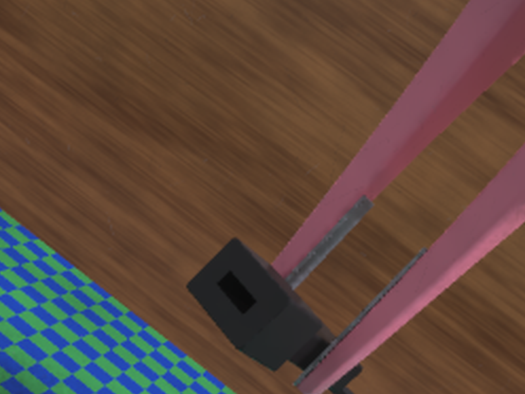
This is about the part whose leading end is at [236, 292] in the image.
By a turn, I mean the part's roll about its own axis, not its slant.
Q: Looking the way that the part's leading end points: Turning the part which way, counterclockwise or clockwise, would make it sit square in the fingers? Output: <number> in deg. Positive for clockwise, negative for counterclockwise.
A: 3
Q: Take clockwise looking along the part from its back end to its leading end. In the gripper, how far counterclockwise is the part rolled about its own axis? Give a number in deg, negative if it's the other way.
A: 3
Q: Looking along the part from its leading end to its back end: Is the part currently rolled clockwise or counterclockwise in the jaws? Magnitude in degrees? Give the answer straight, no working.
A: Clockwise, 3 degrees
